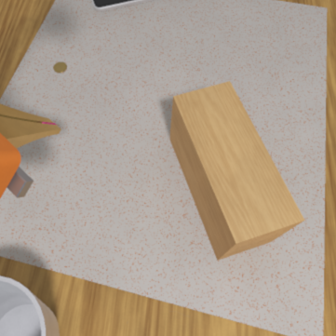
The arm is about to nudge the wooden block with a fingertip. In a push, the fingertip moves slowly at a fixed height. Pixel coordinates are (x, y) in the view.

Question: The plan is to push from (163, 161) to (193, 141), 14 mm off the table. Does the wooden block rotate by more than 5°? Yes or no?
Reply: Yes

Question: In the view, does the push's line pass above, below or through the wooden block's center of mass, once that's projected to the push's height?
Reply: Above it

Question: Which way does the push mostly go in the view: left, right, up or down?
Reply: right
